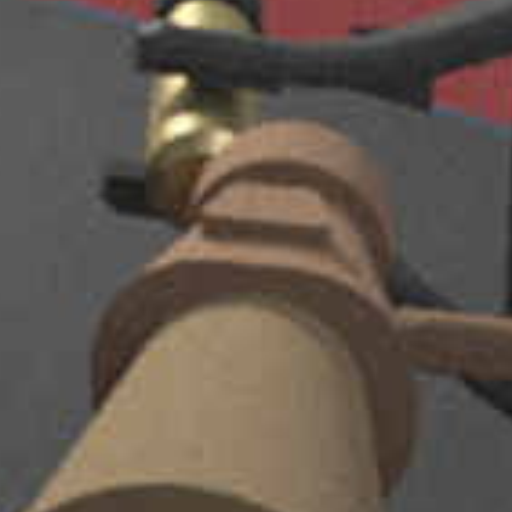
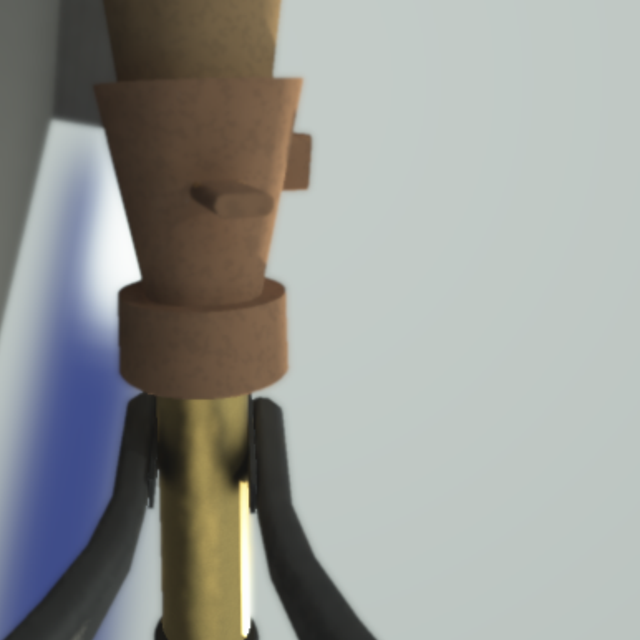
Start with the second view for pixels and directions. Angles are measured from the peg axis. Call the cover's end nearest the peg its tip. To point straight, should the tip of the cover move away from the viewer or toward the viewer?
away
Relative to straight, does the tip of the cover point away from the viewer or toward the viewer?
toward
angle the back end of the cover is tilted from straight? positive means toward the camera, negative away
-8°
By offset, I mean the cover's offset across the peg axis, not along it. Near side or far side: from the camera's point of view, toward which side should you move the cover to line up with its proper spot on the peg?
Far side
